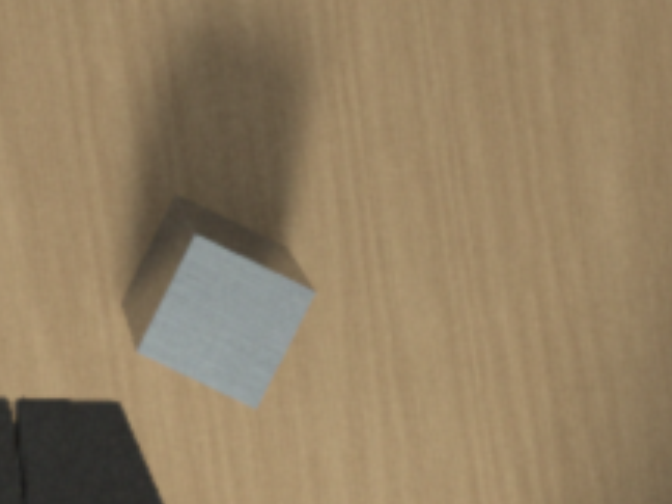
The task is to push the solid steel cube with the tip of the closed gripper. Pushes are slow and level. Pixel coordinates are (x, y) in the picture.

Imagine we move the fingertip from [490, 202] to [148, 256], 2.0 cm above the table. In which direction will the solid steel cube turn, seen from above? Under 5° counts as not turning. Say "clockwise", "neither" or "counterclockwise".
counterclockwise
